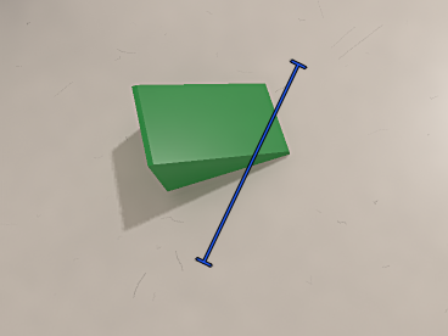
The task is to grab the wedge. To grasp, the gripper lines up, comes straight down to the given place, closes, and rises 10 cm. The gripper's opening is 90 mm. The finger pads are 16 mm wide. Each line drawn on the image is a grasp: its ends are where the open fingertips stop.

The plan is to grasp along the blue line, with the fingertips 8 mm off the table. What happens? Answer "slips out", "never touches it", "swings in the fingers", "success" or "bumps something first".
slips out
